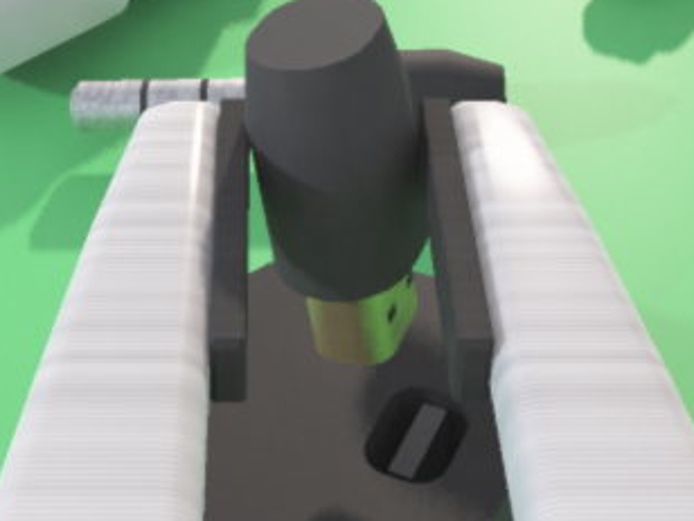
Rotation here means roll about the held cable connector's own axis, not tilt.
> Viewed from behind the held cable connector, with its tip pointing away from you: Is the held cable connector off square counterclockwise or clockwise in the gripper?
clockwise
